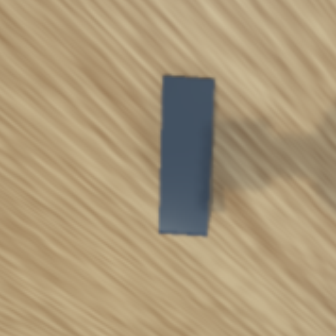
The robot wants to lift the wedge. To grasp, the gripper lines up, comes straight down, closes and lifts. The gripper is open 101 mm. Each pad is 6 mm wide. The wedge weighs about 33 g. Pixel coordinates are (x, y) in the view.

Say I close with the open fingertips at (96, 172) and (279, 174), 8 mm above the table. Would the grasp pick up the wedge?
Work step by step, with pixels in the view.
Way in: clear.
The fingers overlap it by 18 mm from their tips.
Width at the pads: 26 mm
Once gripped, the pads press on it head-on.
Weight: about 33 g
Center of mass: (187, 171), 3 mm horizontally from the middle of where it's gripped
The pads can hold that.
Answer: Yes.
